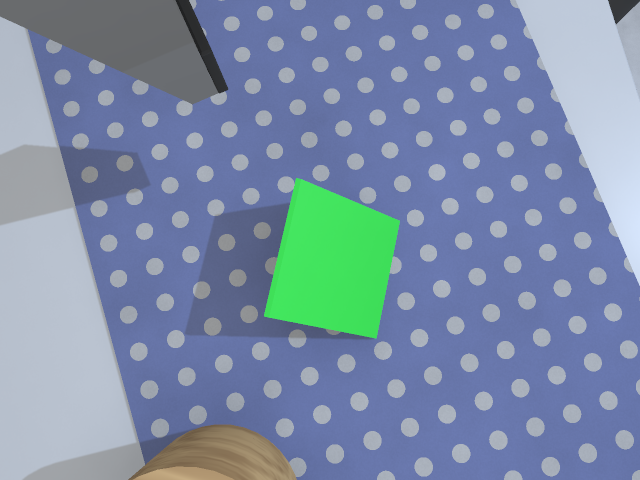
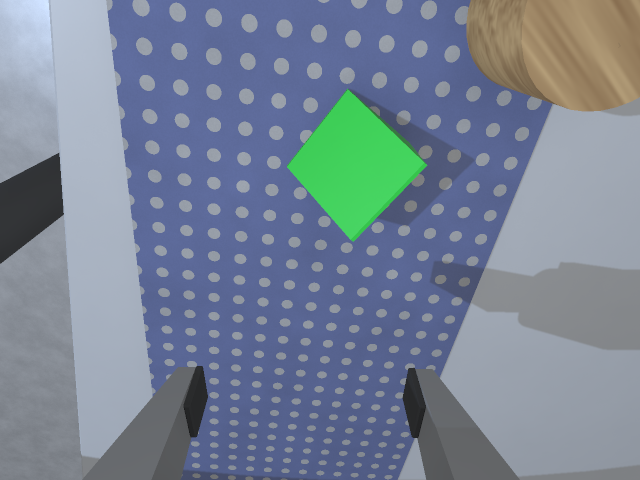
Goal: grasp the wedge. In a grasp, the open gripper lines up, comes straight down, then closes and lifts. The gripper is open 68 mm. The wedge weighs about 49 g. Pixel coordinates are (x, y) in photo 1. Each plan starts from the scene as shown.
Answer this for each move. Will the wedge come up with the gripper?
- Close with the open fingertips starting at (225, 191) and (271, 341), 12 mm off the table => No.
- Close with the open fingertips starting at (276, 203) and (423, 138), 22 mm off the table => No.
